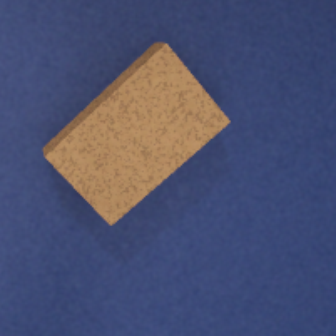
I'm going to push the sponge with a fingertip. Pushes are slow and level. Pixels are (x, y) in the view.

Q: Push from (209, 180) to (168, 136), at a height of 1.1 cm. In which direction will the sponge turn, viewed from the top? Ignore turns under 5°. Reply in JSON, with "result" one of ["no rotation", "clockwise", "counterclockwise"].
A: {"result": "counterclockwise"}
